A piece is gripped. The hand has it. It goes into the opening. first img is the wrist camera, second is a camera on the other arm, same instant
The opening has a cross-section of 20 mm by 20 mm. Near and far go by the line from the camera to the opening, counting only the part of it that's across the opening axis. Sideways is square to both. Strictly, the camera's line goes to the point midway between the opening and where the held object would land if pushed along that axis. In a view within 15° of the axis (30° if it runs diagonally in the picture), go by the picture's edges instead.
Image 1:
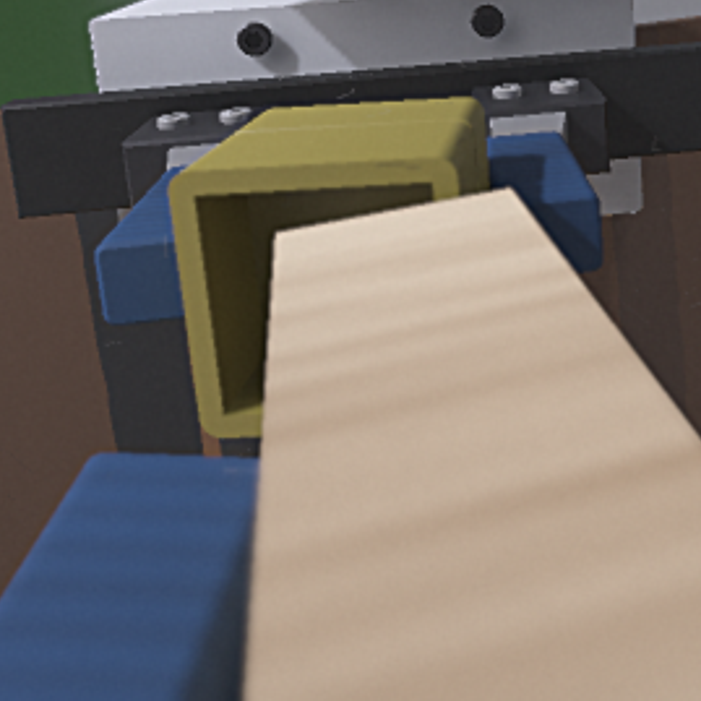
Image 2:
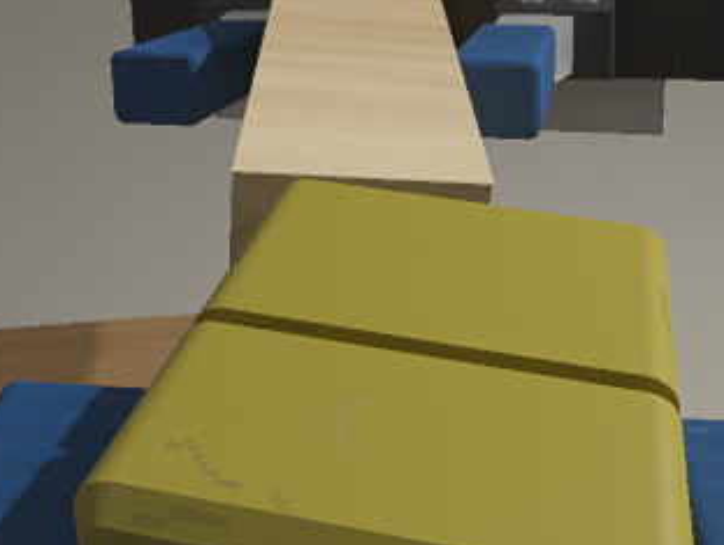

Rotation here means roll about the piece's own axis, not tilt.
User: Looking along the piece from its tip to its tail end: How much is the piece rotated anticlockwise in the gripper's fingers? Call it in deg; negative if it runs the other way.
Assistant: -9

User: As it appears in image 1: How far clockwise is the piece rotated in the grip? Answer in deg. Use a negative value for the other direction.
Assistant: -9

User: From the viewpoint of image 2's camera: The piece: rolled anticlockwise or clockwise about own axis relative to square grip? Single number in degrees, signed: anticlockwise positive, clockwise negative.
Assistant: -9

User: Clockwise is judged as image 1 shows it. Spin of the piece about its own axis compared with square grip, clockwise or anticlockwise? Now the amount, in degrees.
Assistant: anticlockwise, 9°
